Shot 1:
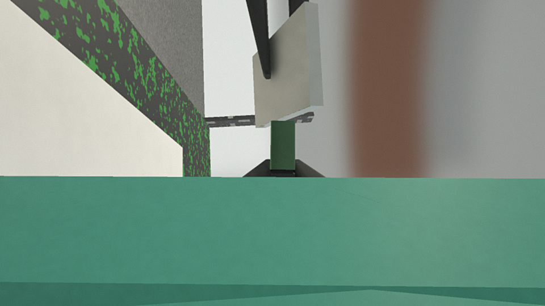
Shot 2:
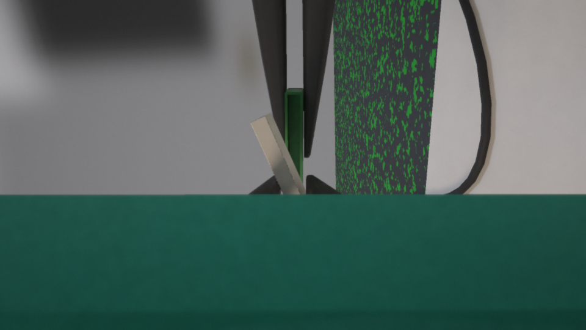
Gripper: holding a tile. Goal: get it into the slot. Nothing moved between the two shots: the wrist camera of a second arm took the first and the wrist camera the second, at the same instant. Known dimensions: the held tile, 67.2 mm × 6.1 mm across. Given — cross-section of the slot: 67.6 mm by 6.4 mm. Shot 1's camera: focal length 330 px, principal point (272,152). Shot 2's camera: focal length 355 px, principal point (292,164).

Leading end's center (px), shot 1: (283,119)
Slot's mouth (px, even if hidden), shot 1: (283,140)
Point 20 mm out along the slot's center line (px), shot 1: (283,99)
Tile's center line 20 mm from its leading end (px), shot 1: (281,79)
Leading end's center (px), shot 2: (293,177)
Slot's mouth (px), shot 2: (293,160)
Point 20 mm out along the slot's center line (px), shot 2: (292,171)
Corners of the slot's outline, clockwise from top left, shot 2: (287,94), (300,94), (299,218), (288,218)
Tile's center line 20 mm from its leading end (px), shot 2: (293,186)
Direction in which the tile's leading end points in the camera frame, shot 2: [-0.01, -0.17, 0.98]
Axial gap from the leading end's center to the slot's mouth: 11.7 mm
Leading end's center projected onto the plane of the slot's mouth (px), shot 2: (294,170)
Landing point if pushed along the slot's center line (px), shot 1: (283,142)
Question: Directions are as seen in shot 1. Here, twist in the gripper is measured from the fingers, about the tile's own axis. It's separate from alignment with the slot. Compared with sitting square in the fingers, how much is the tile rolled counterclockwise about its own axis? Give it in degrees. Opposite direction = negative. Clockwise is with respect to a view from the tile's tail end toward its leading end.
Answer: 24
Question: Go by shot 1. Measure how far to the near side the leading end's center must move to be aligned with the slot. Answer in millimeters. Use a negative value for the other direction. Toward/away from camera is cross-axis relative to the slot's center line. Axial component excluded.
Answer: 5.6
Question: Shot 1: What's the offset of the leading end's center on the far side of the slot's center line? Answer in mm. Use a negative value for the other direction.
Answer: 5.6
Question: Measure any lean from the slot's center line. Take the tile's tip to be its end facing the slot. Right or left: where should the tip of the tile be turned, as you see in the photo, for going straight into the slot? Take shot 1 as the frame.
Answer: left
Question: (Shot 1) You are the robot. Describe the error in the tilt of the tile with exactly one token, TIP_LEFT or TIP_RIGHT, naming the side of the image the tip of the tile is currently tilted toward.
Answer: TIP_RIGHT
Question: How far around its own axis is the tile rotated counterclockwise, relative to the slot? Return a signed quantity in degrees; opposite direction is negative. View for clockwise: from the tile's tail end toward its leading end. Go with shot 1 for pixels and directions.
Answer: 24
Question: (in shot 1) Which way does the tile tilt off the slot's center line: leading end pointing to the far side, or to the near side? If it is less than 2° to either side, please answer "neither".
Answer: Far side
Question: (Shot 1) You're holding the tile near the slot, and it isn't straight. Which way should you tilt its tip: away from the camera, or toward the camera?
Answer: toward
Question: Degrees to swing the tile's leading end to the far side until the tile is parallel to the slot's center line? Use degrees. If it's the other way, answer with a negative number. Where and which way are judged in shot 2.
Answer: -8
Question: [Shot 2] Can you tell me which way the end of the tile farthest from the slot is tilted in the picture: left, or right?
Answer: Right
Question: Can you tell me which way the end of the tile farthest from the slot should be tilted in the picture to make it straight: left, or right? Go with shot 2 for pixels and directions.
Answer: Left
